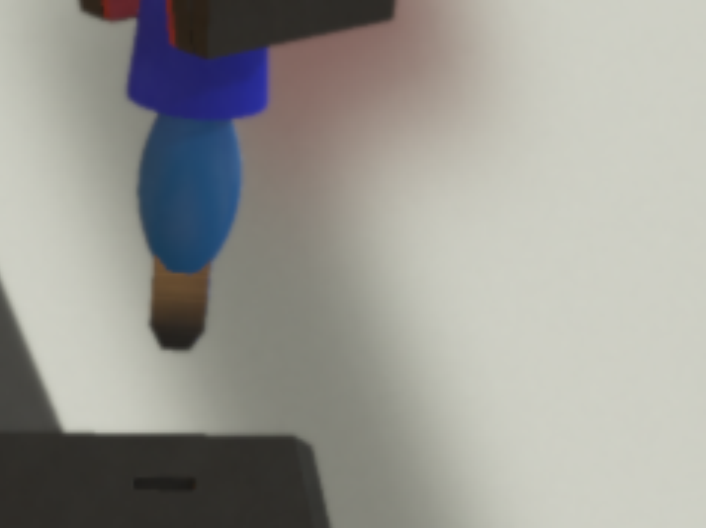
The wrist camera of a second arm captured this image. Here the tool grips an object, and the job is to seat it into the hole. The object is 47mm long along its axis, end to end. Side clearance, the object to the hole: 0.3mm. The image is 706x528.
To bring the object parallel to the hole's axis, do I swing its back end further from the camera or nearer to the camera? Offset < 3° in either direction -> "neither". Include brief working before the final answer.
If it were straight, the object would be seen about 67° from end-on
It's seen about 58° from end-on
Its back end leans 67 - 58 = 9° nearer to the camera, so its tip points further from the camera
So: further

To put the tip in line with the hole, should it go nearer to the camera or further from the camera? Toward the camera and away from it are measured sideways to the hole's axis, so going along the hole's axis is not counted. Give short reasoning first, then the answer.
Tip at [175, 348], hole at [164, 483]
Gap along the axis ≈ 10.5 mm
Pushed straight in, it lands at [171, 475]
Its miss has a component of 7.8 px further from the camera
Scale that way ≈ 5.98 px/mm
Offset = 7.8 / 5.98 = 1.3 mm
So: nearer

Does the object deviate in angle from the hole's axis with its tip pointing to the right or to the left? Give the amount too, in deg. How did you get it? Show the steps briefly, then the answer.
Tip at [175, 348]
20 mm back along its center line: [197, 84]
If it were straight, that would be at [184, 67]
The difference has a component of 14.1 px to the right
At about 15.09 px/mm, that's 14.1 / 15.09 = 0.9 mm
Its back end leans asin(0.9 / 20) = 3° that way, so its tip points to the left
So: 3° left

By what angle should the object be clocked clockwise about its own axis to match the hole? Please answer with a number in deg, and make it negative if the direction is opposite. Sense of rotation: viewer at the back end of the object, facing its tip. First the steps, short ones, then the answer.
Across its tip, its midline runs from [160, 347] to [190, 349]
Matched to the hole, that would run from [160, 347] to [190, 348]
So it's rolled about 2° clockwise
So: -2
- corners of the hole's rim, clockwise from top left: [133, 476], [194, 477], [195, 489], [133, 489]
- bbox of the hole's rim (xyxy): [133, 476, 195, 489]
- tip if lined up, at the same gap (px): [167, 354]
